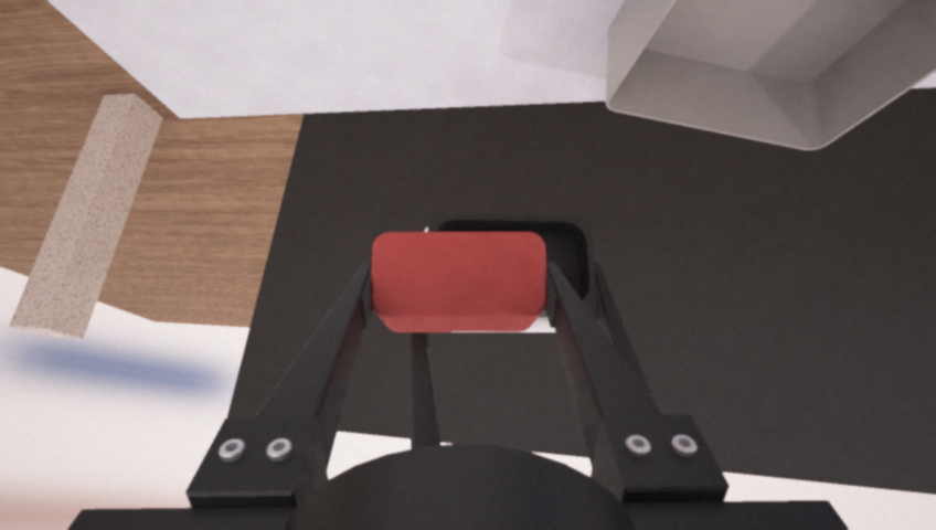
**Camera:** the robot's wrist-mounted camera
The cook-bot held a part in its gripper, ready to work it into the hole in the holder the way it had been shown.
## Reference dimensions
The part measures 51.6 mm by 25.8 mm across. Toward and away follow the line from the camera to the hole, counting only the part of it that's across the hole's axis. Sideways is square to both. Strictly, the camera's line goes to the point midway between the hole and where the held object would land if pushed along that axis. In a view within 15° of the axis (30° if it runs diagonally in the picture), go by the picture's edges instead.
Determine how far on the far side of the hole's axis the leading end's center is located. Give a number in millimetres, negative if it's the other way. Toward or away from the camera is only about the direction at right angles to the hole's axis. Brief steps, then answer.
Leading end at (459, 295), hole at (511, 261)
Gap along the axis ≈ 6.4 mm
Pushed straight in, it lands at (458, 299)
Its miss has a component of 55.7 px to the near side
Scale that way ≈ 2.63 px/mm
Offset = 55.7 / 2.63 = 21.2 mm
=> -21.2
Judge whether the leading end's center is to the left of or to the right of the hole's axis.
Left
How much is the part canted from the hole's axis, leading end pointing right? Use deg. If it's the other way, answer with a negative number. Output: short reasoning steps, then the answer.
Leading end at (459, 295)
30 mm back along its center line: (459, 273)
If it were straight, that would be at (465, 273)
The difference has a component of 5.3 px left
At about 3.39 px/mm, that's 5.3 / 3.39 = 1.6 mm
Its tail end leans asin(1.6 / 30) = 3° that way, so its leading end points right
=> 3
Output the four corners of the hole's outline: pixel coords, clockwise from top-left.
(433, 219), (585, 221), (591, 304), (432, 303)
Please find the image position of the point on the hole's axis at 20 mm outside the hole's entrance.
(520, 244)
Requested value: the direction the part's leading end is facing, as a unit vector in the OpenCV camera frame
[-0.02, 0.26, 0.96]
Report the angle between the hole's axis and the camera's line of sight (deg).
19
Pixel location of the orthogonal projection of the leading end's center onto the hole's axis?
(514, 256)
